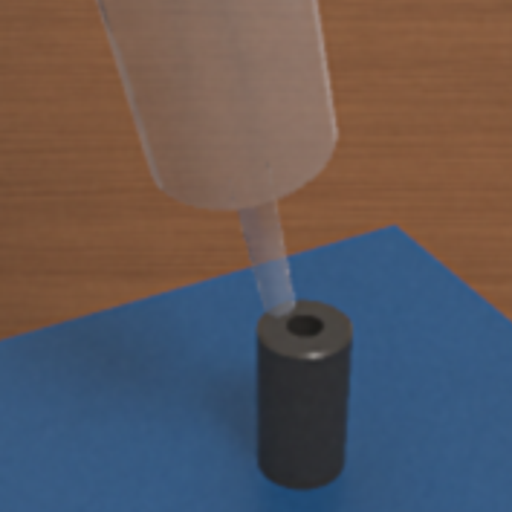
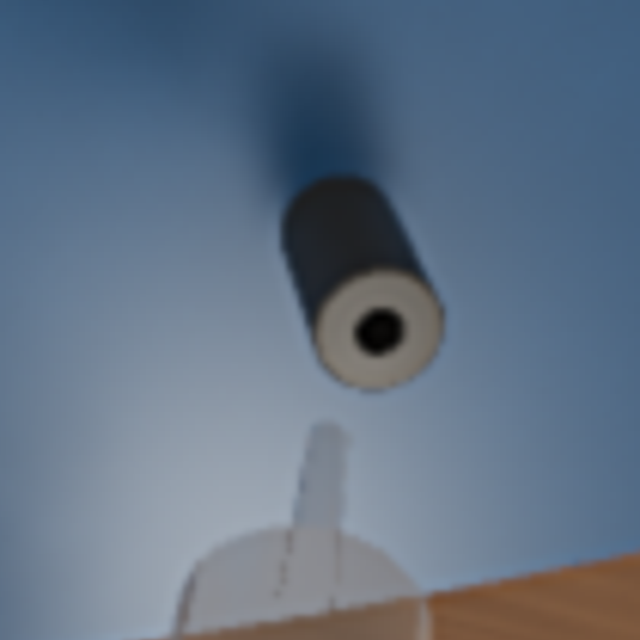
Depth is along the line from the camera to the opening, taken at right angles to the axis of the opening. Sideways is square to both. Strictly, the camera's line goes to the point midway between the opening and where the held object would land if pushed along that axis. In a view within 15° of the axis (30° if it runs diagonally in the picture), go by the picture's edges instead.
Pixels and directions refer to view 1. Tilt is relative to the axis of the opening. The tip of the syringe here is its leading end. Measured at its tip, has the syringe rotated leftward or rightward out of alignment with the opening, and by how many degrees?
Rightward, 9°
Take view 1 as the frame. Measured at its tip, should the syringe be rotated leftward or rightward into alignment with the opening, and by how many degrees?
Leftward, 9°
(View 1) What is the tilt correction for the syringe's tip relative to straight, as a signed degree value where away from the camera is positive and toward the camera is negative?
-12°
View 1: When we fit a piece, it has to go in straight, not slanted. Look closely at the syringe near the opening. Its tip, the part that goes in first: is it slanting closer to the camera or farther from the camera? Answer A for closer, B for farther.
B
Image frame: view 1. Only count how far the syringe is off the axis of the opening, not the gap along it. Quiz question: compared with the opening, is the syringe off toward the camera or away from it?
Toward it
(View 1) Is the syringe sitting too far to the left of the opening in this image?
Yes
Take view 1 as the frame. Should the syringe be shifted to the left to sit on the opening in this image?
No
